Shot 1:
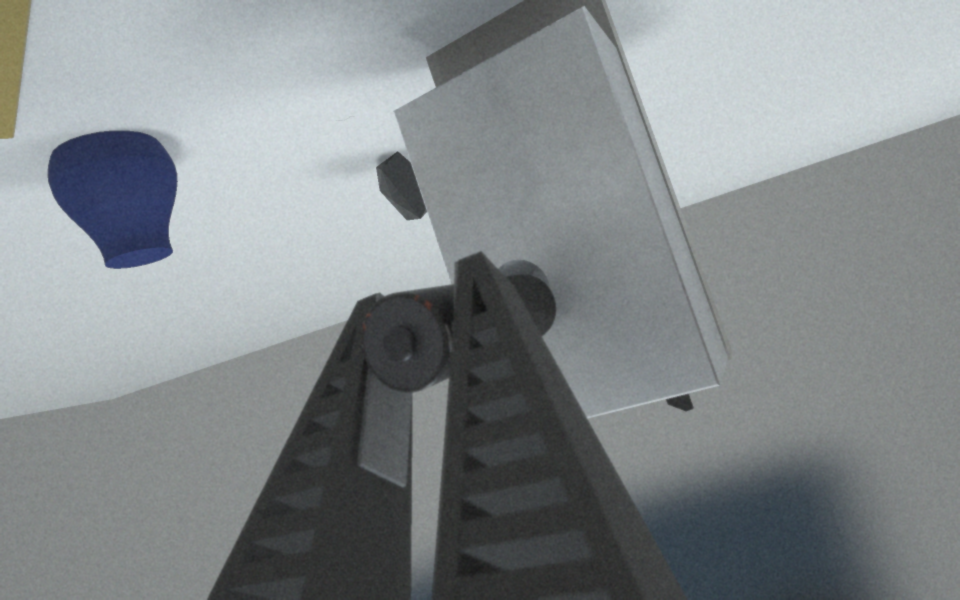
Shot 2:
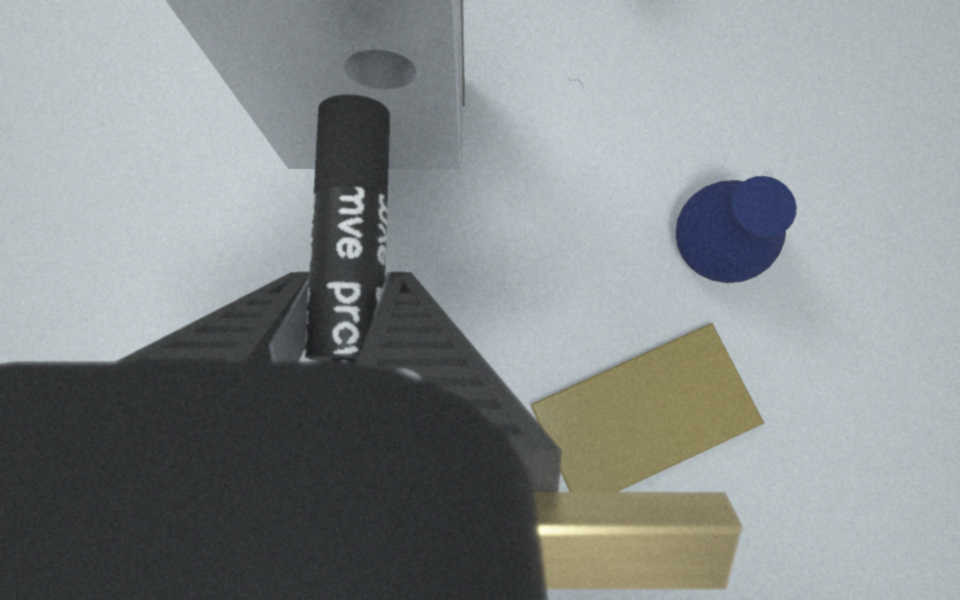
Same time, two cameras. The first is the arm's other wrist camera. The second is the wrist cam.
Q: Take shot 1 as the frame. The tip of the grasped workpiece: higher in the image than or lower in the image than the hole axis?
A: Lower
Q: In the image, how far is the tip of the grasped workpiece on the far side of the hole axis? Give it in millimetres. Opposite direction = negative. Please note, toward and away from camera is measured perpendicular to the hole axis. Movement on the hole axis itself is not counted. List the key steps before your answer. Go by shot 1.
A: Shot 1: leading end at (524, 307), hole at (519, 292)
Shot 2: leading end at (354, 111), hole at (380, 70)
Let g be the gap along the axis, d the offset away from shot 1's camera, and s the offset downward in shot 1
s ≈ 3.6 mm
In shot 1 it looks -0.4 mm out along the axis: 0.36 g + 0.93 d - 0.03 s = -0.4
In shot 2 it looks 8.1 mm out along the axis: 0.86 g - 0.04 d - 0.51 s = 8.1
Solving: g = 11.3 mm, d = -4.7 mm
So: -4.7
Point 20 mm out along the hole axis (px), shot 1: (484, 299)
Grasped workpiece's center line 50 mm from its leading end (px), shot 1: (402, 343)
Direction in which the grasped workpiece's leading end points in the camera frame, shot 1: [0.42, -0.08, 0.90]
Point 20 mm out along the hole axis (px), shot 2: (377, 159)
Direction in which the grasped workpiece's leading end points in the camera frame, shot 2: [0.00, -0.98, 0.20]
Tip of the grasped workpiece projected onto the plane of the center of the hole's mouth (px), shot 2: (356, 59)
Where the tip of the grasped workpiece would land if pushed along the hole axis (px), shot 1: (541, 302)
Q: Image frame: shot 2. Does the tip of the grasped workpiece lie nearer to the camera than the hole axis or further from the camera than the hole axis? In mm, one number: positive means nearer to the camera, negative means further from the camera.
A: 3.2
